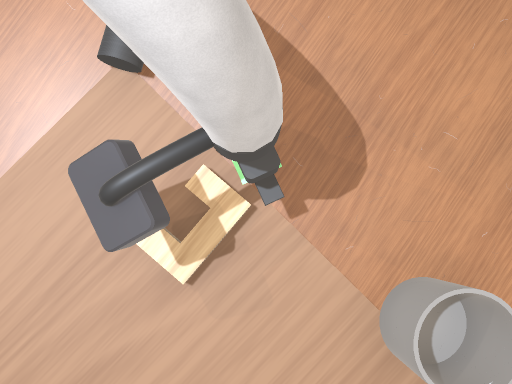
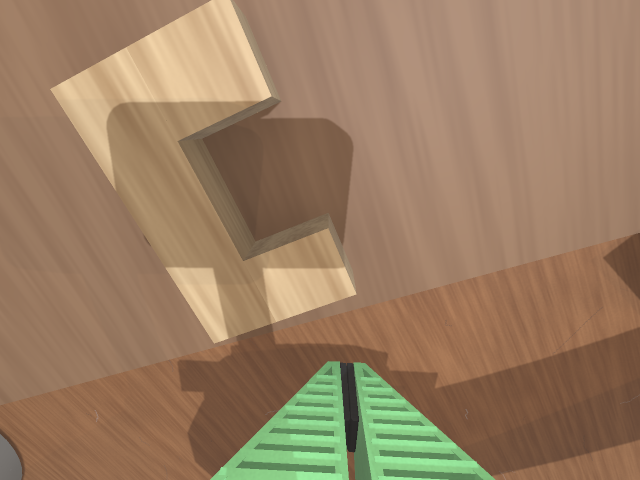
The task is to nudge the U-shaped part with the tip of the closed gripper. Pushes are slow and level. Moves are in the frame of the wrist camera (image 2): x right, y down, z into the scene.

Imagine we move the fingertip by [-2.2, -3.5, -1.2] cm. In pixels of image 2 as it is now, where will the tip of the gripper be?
[282, 286]

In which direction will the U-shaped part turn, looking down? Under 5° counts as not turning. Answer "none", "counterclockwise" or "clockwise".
none
